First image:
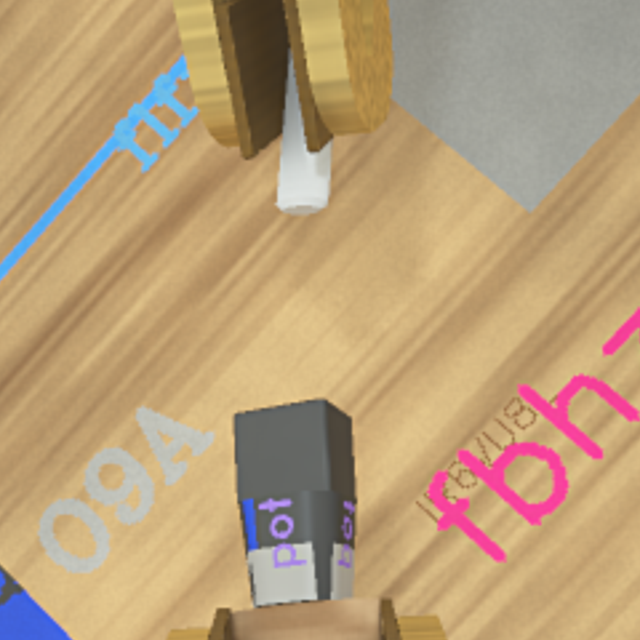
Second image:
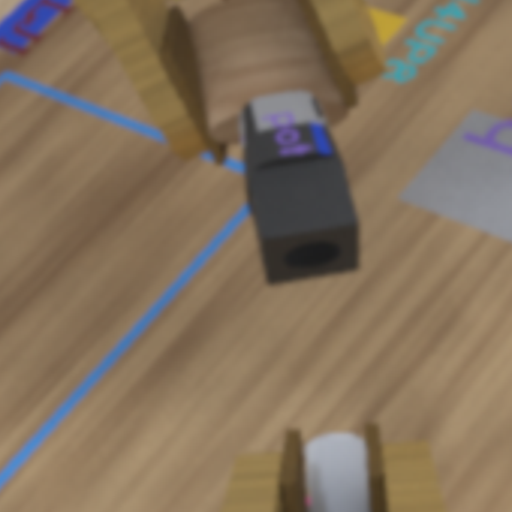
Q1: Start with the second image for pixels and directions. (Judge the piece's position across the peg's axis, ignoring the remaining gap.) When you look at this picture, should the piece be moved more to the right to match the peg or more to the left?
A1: right

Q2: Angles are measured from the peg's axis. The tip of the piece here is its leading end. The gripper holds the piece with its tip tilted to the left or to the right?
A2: The tip is tilted to the right.

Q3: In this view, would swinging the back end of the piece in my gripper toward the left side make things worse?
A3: Yes

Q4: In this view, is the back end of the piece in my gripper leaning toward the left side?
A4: Yes
